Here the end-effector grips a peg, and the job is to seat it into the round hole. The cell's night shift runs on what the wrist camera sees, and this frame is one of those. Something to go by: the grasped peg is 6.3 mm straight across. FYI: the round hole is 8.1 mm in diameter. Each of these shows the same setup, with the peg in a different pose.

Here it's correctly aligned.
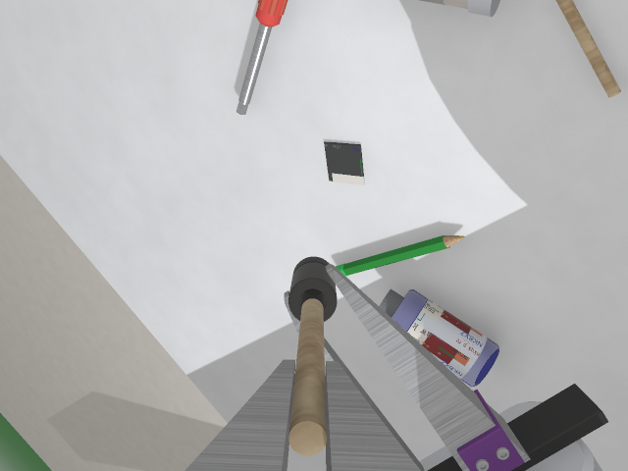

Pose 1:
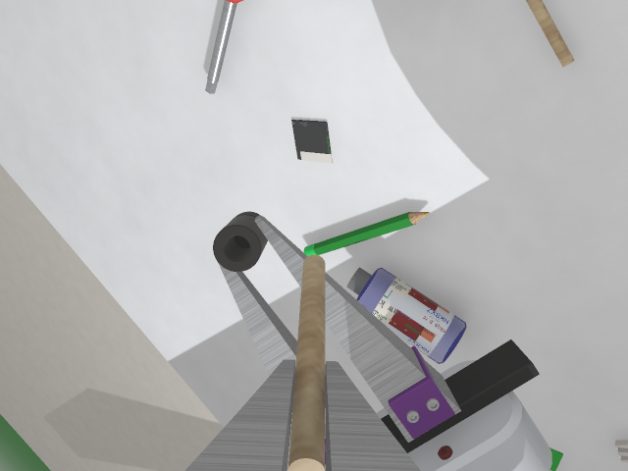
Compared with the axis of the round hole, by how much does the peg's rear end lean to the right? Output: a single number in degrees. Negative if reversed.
-1
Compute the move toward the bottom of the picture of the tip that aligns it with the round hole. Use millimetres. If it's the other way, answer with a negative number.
-2.0
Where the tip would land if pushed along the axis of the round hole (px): (314, 255)
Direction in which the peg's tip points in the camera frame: [0.02, -0.44, 0.90]

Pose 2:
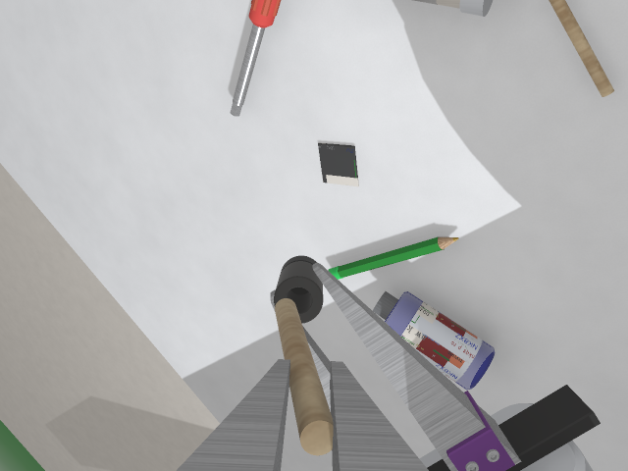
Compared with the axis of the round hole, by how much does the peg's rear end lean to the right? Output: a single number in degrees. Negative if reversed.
8
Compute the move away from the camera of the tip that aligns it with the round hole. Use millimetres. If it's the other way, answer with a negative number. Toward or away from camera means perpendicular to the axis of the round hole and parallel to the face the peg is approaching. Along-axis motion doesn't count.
-1.5
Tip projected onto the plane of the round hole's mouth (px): (286, 303)
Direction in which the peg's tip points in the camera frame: [-0.13, -0.16, 0.98]
